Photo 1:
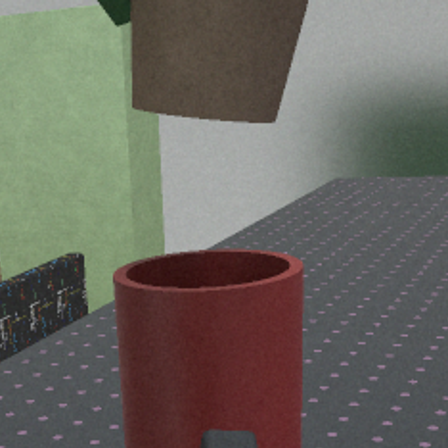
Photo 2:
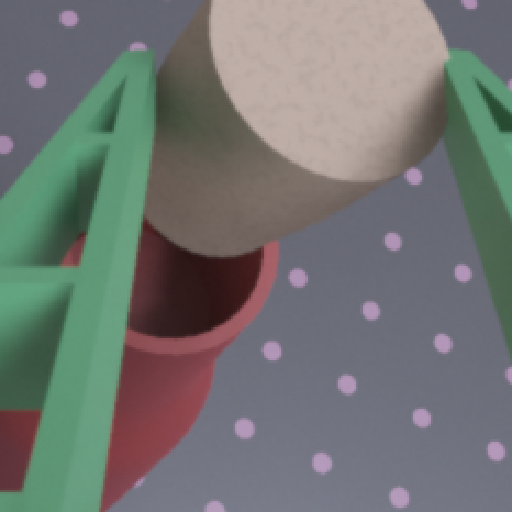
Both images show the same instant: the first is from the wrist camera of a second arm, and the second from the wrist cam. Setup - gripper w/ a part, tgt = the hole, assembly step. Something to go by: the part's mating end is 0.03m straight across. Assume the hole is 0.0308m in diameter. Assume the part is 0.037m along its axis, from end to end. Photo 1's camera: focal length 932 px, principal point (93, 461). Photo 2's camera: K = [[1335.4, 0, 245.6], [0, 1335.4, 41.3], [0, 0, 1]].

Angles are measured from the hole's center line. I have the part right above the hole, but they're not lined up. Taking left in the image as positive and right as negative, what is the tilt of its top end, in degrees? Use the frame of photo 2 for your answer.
-9°
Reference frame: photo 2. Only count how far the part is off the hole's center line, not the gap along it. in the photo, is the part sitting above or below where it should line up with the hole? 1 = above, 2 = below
1
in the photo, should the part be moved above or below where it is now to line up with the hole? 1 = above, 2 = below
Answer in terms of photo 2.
2
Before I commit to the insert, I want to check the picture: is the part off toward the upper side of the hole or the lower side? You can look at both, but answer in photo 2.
It's off toward the upper side in the picture.
